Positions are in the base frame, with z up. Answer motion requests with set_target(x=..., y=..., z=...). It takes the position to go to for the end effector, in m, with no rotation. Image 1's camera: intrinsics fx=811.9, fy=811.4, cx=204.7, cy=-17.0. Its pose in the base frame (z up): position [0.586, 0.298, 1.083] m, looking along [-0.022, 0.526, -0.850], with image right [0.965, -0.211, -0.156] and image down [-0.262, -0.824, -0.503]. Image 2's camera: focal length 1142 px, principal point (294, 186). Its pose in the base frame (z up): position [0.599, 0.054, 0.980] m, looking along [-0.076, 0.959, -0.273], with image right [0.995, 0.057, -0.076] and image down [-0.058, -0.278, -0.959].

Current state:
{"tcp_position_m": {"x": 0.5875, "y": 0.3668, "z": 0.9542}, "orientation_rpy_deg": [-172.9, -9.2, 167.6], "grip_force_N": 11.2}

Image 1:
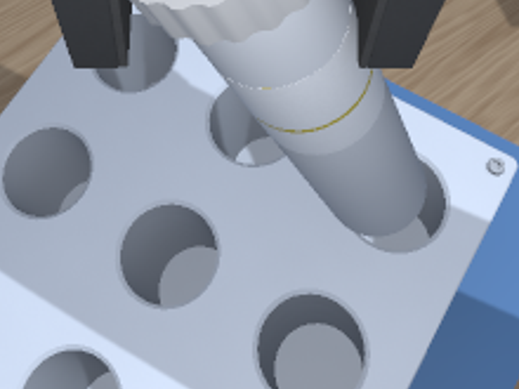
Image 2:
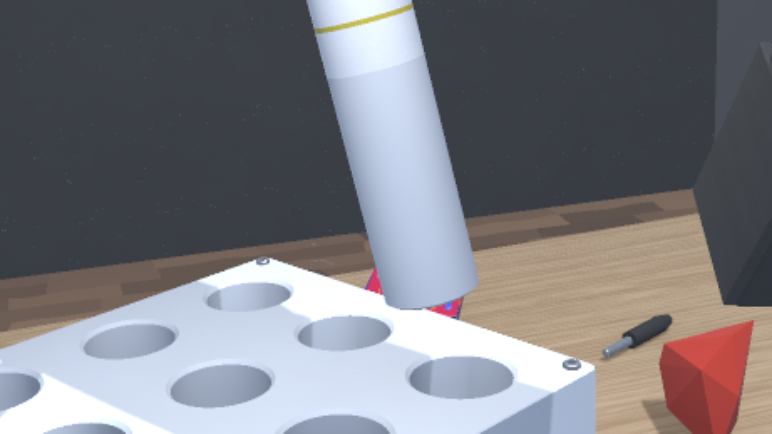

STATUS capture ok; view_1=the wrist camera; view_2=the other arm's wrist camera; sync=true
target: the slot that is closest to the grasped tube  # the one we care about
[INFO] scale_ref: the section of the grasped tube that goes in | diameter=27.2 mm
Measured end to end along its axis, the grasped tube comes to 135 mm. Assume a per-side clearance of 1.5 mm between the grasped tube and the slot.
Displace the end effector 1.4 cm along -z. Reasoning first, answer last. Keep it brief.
Now at {"x": 0.5875, "y": 0.3668, "z": 0.9542}
Move by {"x": 0.0000, "y": 0.0000, "z": -0.0140}
x: 0.5875 + 0.0000 = 0.5875
y: 0.3668 + 0.0000 = 0.3668
z: 0.9542 - 0.0140 = 0.9402
Answer: set_target(x=0.5875, y=0.3668, z=0.9402)
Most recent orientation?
[-172.9, -9.2, 167.6]
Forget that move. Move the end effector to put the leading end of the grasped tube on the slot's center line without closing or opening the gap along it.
set_target(x=0.5948, y=0.3695, z=0.9542)
